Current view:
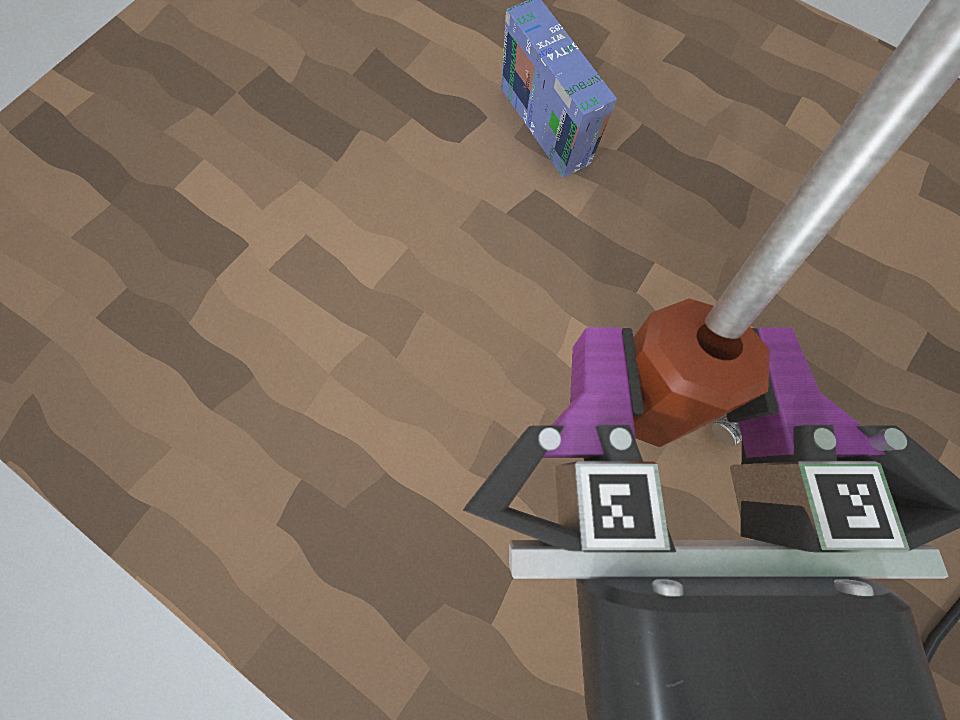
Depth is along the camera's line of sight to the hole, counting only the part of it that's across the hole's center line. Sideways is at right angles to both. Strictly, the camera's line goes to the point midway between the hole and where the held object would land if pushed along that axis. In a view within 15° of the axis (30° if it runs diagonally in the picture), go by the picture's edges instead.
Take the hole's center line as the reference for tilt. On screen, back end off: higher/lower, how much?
Higher, 9°

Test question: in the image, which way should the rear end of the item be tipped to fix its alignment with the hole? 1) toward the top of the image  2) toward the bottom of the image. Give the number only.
2

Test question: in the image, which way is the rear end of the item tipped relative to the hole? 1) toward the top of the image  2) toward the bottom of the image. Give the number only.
1

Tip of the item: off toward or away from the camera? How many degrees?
Toward, 14°

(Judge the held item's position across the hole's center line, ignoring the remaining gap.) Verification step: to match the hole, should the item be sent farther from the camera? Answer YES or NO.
NO

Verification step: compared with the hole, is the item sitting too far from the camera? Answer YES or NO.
YES

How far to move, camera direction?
2.1 mm toward the camera.

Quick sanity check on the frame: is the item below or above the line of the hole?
Above

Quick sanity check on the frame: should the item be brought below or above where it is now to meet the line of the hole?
Below
